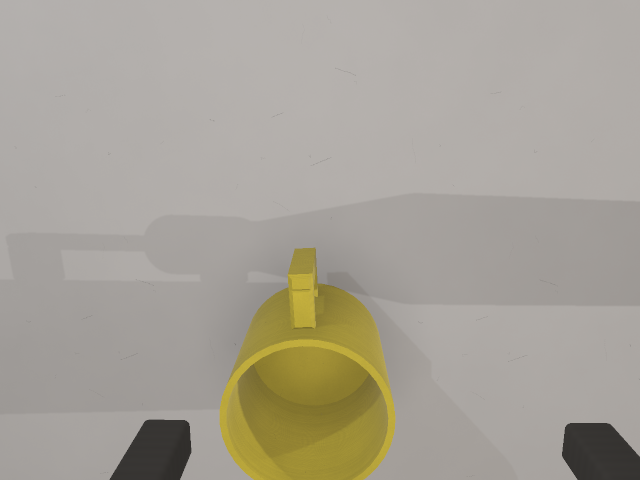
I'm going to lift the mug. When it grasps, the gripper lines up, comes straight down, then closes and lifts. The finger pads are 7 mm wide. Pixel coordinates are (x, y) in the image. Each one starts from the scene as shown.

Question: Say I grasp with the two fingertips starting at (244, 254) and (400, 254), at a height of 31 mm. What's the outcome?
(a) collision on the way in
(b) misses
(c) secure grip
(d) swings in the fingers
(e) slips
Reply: c

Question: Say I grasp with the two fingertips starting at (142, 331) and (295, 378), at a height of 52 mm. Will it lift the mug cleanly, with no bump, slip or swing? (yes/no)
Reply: yes

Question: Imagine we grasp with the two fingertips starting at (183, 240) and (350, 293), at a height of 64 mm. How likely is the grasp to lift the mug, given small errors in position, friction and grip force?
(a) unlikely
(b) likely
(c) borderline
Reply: c

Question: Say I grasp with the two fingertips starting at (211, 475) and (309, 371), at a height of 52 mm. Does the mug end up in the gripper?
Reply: Yes

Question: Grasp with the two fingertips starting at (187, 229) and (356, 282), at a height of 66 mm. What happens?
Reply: A finger catches its edge, and pushes it aside.

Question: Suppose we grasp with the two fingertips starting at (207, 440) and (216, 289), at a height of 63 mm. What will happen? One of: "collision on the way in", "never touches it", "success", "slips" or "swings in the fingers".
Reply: never touches it

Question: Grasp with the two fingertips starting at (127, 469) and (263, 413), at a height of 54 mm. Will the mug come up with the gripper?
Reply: Yes

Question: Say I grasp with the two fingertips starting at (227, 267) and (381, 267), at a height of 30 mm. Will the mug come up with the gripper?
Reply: Yes
